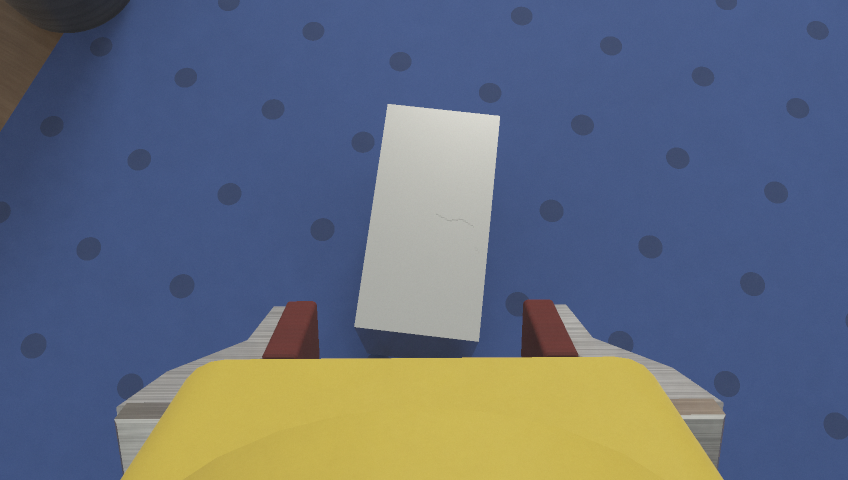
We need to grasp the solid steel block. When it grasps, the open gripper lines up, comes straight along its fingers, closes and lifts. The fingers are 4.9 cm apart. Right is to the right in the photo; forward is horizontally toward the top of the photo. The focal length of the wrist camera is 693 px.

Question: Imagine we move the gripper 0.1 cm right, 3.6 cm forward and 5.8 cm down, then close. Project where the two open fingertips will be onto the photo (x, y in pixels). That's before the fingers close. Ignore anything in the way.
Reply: (352, 254) and (497, 253)

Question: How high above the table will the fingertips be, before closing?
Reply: 2.8 cm

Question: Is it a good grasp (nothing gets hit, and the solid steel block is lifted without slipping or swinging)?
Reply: Yes.
